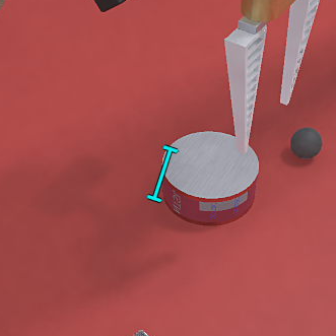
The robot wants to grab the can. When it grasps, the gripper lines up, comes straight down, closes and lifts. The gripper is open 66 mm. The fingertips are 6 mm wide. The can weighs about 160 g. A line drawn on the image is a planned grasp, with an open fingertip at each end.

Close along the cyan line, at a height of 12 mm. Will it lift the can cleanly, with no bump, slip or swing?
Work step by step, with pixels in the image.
Open fingertips: [154, 198] and [170, 149]
Way in: clear.
The fingers overlap it by 23 mm from their tips.
They meet a corner or a slope.
That's too steep for friction to hold.
Answer: No.
